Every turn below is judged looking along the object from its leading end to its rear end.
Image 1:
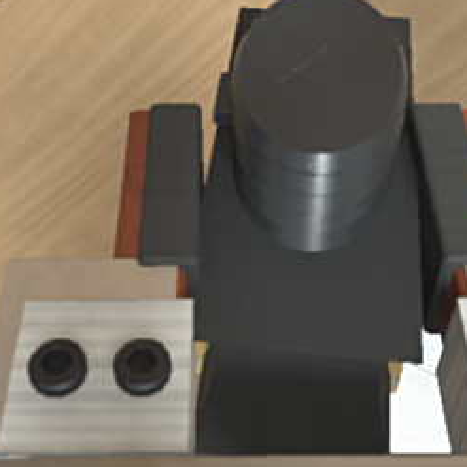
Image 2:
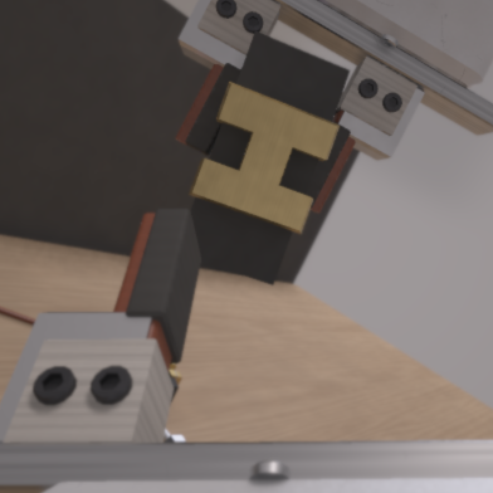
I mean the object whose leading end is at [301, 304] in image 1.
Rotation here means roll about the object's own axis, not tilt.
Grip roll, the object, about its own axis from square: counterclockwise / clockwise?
Counterclockwise
